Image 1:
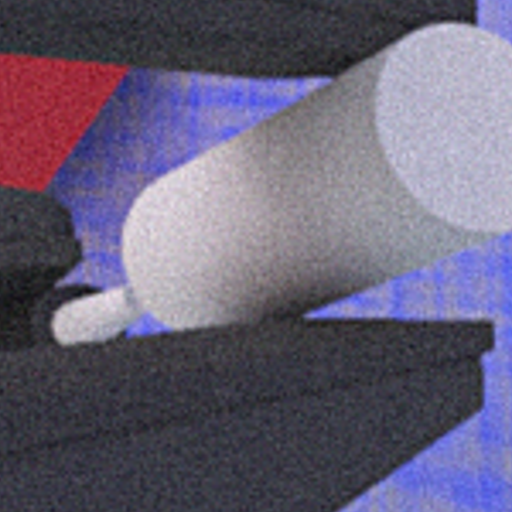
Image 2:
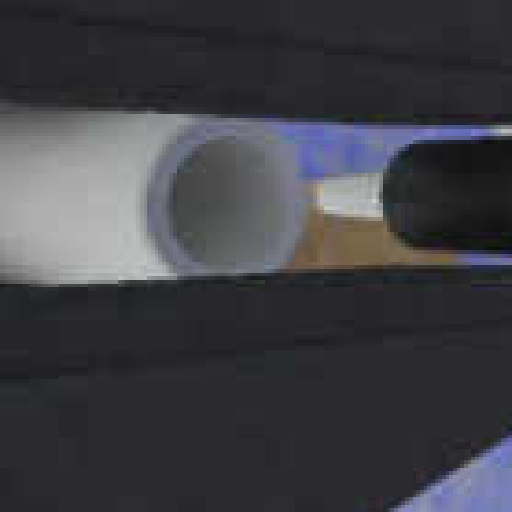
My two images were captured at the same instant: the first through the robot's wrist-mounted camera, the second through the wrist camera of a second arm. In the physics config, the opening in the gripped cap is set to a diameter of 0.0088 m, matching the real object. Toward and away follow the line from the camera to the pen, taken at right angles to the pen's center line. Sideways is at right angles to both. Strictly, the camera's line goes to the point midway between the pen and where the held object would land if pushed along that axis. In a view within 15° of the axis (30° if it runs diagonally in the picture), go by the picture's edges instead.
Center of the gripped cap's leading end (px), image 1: (215, 254)
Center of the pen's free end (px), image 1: (139, 298)
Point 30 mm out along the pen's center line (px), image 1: (394, 174)
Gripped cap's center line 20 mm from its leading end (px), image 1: (373, 177)
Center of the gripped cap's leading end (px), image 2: (229, 203)
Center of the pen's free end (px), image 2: (332, 196)
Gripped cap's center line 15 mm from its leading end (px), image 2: (66, 196)
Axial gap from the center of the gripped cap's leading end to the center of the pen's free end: 10 mm
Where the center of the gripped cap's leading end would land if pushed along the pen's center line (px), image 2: (334, 203)
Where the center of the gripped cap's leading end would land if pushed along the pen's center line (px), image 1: (140, 291)

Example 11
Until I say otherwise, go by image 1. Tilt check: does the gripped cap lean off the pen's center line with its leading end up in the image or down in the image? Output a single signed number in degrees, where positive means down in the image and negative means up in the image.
0

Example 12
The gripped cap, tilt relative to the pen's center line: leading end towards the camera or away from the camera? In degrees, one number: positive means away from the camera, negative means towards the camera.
5

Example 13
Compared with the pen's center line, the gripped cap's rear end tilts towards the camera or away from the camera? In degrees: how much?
Towards, 5°

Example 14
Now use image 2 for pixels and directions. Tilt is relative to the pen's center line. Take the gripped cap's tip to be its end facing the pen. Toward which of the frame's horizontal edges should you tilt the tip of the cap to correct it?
Toward the top edge

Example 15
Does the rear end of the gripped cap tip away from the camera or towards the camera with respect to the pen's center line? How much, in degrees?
Towards, 4°
